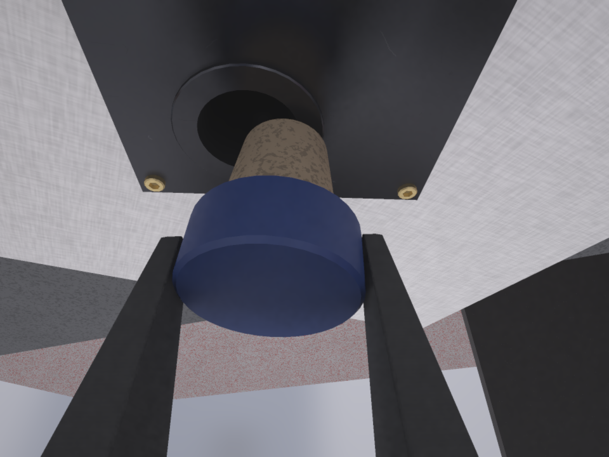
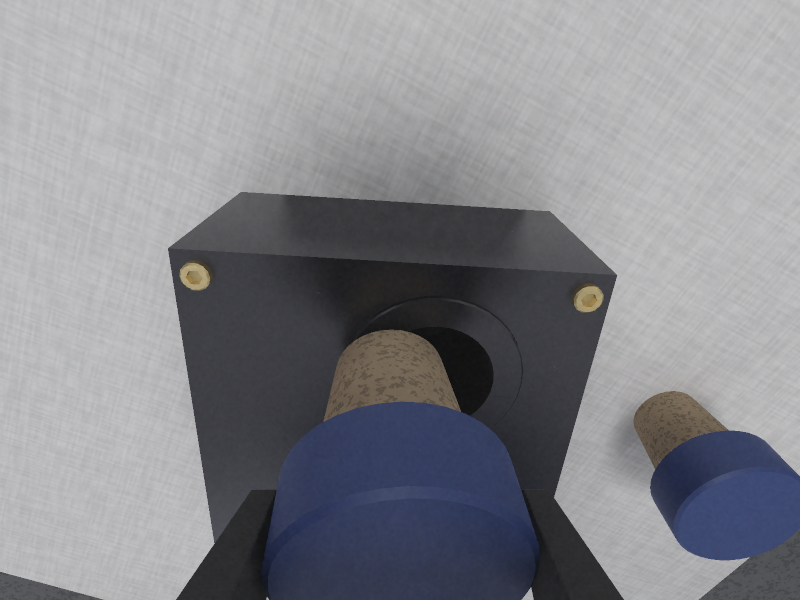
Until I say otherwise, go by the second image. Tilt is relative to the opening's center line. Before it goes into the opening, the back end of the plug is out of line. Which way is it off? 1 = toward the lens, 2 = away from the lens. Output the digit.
2

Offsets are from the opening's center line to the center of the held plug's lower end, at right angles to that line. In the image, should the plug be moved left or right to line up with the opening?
Right

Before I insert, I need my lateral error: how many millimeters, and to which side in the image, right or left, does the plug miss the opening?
9.9 mm, left

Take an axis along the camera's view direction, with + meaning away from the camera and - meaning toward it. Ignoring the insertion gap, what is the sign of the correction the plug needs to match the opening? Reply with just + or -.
+

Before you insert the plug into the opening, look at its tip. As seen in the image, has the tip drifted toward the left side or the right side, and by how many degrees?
The left side, 3 degrees

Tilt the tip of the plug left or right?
Right

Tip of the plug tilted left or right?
Left
